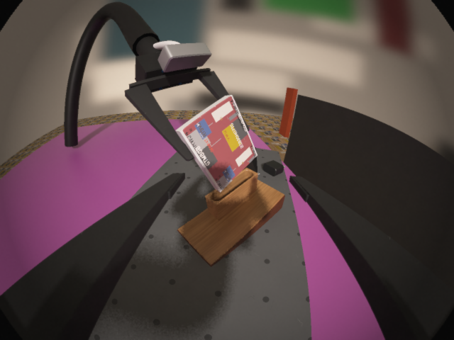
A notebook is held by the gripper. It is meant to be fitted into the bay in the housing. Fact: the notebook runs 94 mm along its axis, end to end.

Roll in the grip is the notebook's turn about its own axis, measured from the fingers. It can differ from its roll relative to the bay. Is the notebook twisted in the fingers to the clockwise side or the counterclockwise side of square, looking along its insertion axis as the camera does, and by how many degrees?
the clockwise side, 5 degrees
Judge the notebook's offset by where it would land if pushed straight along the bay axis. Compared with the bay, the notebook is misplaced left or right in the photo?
Right
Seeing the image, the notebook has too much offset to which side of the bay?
The right
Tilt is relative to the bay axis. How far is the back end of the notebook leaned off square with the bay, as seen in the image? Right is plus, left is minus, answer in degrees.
-21°
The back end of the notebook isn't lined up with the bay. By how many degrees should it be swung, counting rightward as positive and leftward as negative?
+21°
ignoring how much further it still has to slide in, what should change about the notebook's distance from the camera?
make it closer
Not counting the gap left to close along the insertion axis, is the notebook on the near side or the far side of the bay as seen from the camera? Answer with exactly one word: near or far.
far
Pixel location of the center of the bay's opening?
(233,183)
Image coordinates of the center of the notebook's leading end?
(237,171)
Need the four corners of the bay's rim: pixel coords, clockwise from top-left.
(208,195), (246,168), (255,173), (216,202)
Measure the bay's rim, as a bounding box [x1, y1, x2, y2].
[208, 168, 255, 202]
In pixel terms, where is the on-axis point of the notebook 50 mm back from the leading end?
(221,141)
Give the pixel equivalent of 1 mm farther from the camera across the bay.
0.5
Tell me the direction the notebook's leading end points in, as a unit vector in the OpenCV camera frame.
[0.40, 0.71, 0.58]
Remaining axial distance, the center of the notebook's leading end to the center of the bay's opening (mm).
19.0 mm
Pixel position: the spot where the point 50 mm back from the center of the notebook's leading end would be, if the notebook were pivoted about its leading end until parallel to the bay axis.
(236,138)
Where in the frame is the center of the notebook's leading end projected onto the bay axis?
(232,173)
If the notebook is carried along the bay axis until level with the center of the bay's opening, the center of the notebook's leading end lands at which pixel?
(237,181)
